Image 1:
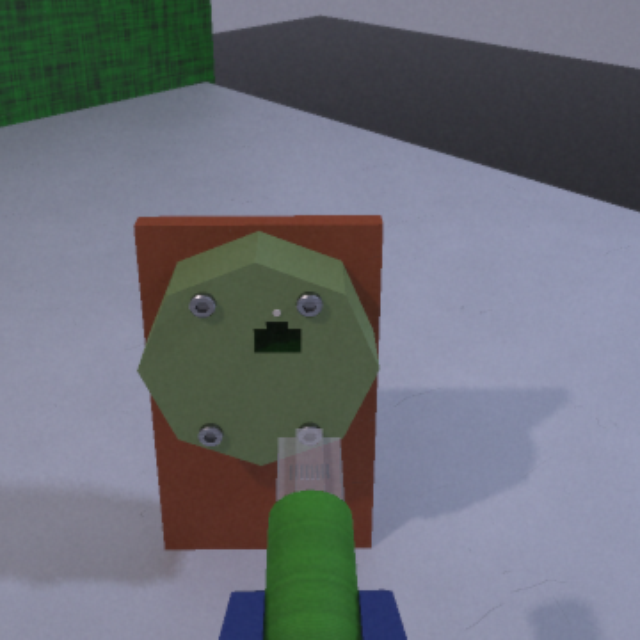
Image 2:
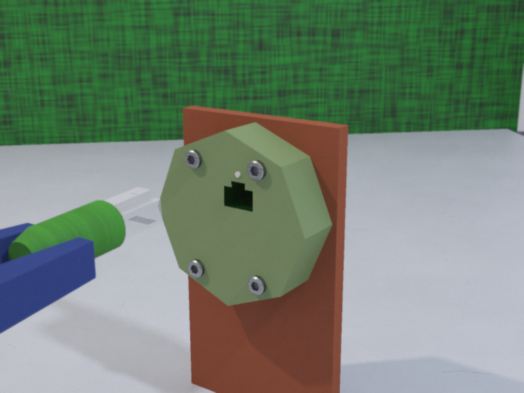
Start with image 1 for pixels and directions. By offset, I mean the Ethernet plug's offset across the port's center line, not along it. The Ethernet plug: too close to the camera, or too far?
Too close

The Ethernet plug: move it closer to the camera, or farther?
Farther

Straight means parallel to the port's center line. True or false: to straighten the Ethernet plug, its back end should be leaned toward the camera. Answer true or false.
true

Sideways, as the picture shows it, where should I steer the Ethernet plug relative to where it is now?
Further left

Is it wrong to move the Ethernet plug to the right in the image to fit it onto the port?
Yes

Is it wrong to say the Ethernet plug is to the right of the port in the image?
No
